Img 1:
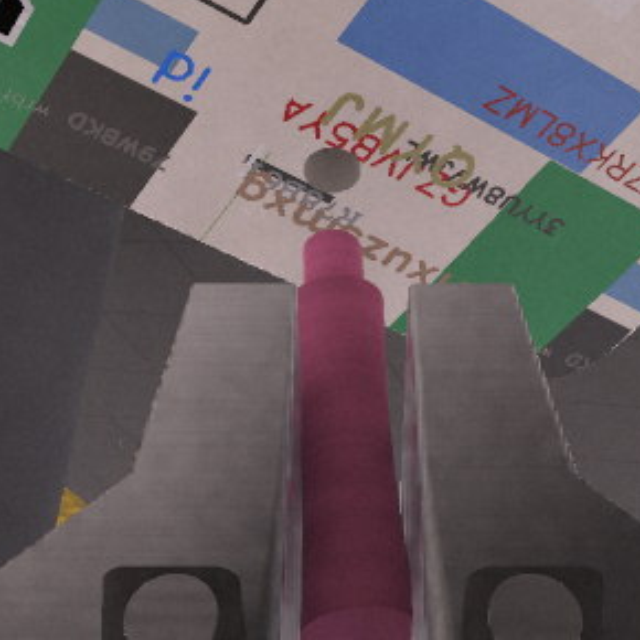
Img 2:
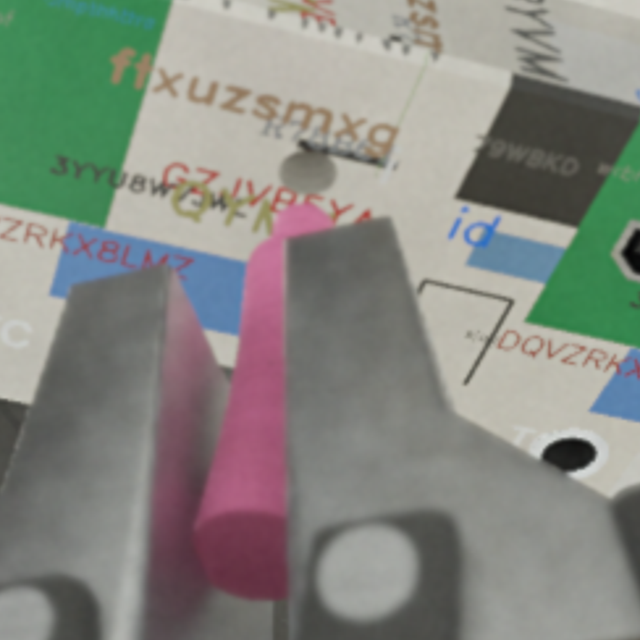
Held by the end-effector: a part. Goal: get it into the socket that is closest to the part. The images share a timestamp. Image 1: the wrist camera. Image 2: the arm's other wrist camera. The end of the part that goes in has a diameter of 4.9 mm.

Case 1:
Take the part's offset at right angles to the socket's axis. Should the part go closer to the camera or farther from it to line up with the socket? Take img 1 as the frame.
Closer
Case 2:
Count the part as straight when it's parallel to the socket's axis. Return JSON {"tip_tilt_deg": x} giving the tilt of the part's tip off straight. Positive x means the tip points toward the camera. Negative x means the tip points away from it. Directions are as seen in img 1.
{"tip_tilt_deg": 7}
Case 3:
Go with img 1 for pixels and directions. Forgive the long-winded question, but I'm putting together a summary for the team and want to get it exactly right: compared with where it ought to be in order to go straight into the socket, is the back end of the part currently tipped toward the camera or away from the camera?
Away
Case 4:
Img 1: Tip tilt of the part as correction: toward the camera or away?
As correction, the tip should be tilted 7° away from the camera.
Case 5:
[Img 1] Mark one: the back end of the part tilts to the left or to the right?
right
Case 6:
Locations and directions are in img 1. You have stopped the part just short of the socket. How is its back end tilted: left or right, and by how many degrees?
Right, 4°
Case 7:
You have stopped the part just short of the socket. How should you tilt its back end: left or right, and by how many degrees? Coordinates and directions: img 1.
Left, 4°
